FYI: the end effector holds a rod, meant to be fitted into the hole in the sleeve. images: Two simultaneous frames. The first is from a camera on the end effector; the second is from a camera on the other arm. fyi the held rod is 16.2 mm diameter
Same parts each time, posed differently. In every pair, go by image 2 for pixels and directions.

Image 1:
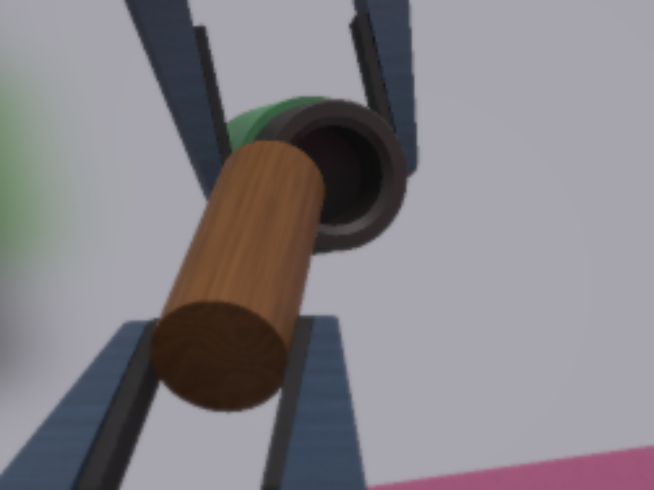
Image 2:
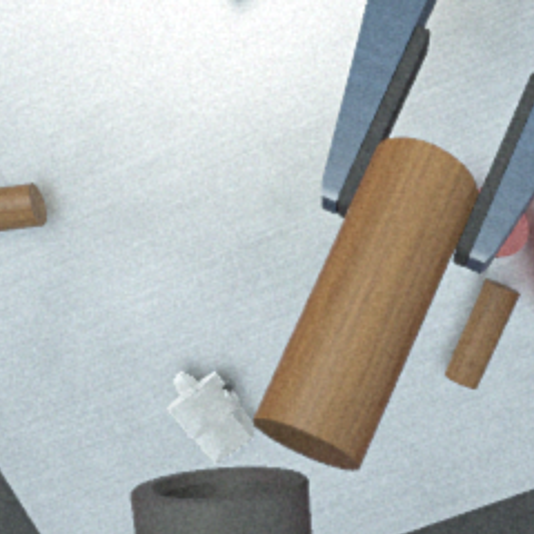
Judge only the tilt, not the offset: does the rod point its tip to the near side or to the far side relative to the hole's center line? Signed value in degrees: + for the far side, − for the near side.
-20.7
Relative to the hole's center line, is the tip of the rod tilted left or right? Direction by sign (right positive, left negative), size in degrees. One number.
-28.3
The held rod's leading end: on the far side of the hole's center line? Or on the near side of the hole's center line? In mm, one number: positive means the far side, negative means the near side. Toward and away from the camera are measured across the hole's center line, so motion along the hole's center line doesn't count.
-1.9

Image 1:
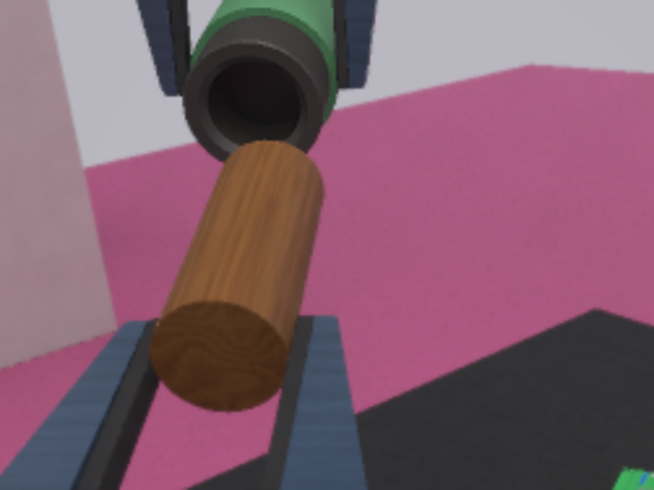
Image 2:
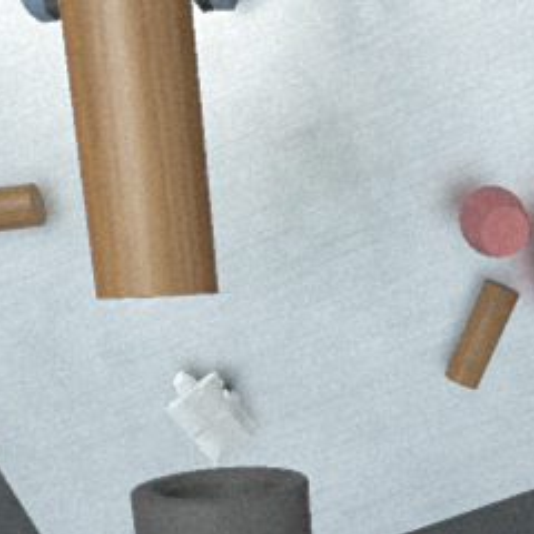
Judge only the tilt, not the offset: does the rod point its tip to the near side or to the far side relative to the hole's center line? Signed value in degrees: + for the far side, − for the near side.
0.0
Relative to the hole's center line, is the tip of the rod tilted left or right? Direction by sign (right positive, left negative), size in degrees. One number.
0.0
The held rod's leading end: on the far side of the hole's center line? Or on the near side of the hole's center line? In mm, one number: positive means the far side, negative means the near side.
4.3

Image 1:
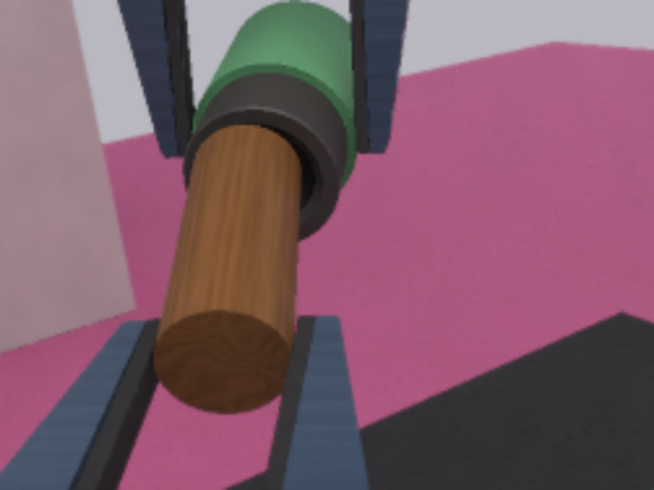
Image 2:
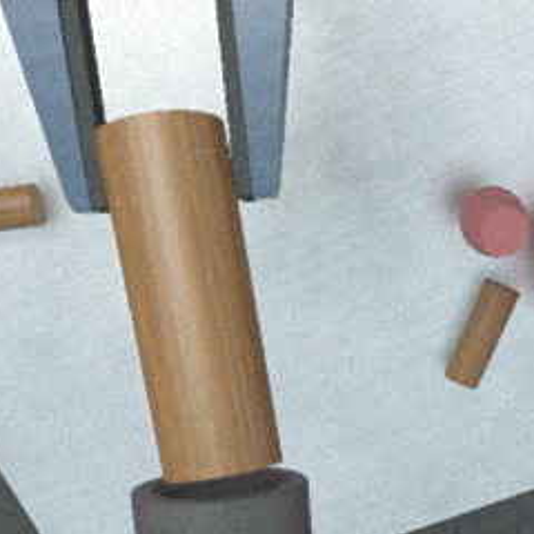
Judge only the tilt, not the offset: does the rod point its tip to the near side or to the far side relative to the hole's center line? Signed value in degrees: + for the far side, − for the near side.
-5.1
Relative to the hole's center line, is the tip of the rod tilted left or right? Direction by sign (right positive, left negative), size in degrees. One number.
5.2
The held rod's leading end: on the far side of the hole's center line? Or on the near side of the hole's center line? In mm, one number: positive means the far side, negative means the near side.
-2.9

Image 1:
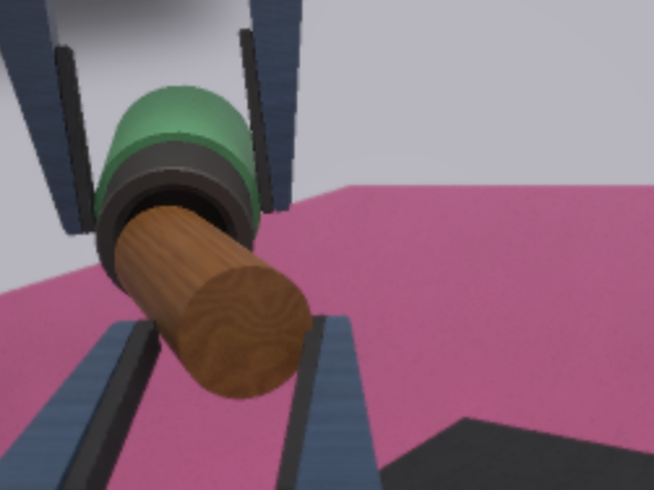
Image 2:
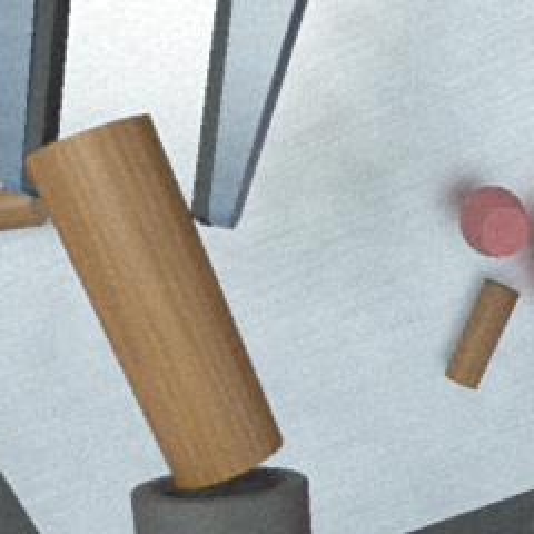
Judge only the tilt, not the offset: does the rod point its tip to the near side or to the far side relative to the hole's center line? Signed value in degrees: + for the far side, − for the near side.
5.3
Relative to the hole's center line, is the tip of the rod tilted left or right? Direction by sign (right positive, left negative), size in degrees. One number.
17.9
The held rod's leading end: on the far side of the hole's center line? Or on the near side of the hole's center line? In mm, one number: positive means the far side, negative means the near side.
1.0
